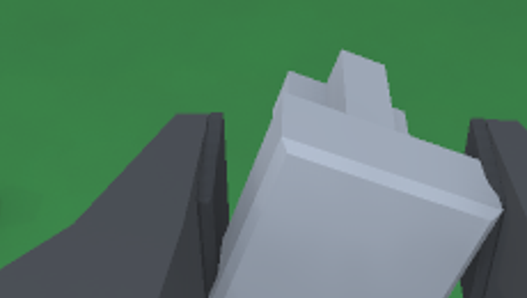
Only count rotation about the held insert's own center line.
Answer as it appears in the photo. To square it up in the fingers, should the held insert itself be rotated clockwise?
No
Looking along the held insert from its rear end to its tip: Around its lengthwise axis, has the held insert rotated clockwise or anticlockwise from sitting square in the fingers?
Clockwise
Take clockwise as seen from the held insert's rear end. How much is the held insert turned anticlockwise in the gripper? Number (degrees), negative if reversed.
-20
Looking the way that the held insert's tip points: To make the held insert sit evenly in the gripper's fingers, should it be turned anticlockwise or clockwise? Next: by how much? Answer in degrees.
Anticlockwise, 20°
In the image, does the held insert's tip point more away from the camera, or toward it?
Away
